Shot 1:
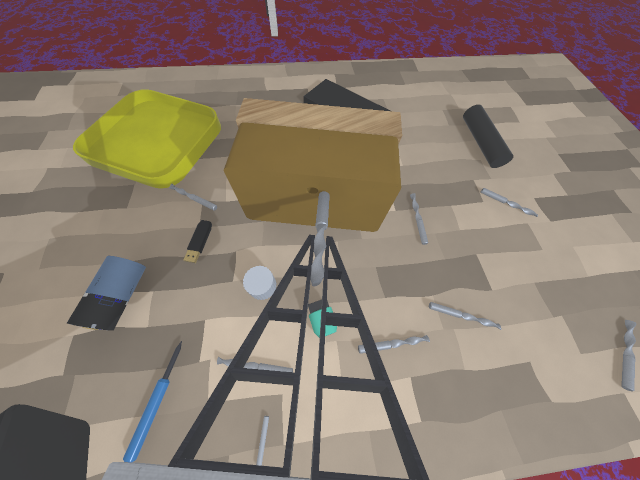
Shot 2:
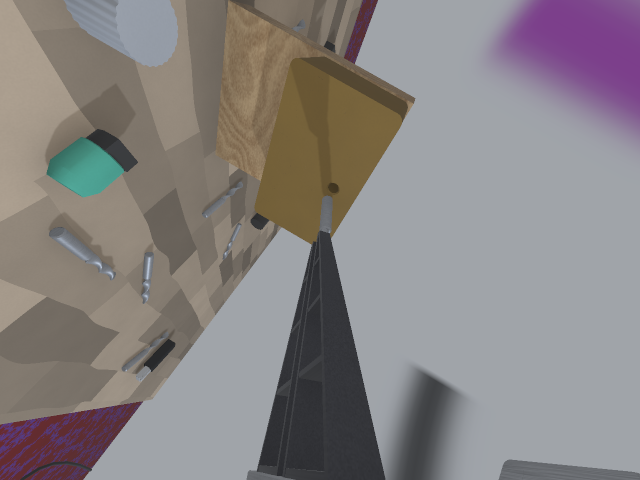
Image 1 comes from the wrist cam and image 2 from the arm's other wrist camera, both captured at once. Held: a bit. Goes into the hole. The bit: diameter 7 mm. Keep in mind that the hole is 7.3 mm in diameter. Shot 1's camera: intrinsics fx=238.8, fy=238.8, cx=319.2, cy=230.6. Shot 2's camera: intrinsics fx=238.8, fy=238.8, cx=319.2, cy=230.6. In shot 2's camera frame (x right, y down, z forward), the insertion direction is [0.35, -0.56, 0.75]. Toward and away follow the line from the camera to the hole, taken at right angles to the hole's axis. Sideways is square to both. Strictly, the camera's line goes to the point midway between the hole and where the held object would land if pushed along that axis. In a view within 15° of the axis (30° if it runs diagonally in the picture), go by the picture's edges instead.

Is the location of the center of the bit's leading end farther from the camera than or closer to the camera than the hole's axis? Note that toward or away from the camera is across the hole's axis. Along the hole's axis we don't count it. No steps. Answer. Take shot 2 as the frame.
farther
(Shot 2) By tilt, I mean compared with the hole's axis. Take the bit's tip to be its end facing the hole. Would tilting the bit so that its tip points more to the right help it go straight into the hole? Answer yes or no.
yes
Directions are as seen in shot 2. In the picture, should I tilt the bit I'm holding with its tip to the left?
No
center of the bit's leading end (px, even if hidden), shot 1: (324, 195)
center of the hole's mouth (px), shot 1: (312, 191)
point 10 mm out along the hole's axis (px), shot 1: (310, 204)
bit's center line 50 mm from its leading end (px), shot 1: (319, 253)
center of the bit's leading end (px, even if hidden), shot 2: (327, 199)
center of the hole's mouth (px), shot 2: (333, 188)
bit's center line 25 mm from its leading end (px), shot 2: (325, 225)
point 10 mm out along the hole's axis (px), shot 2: (328, 195)
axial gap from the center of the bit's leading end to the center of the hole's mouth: 0.0021 m
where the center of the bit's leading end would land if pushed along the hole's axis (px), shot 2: (328, 197)
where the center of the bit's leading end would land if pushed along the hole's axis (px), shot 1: (324, 192)
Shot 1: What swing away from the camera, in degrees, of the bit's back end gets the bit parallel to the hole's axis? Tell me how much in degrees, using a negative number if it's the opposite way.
18
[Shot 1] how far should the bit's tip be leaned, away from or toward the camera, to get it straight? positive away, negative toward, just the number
-18°
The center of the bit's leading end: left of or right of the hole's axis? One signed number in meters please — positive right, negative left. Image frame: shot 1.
0.0080
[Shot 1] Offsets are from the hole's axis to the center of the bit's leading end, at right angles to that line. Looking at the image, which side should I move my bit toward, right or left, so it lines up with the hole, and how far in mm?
Left, 8.0 mm
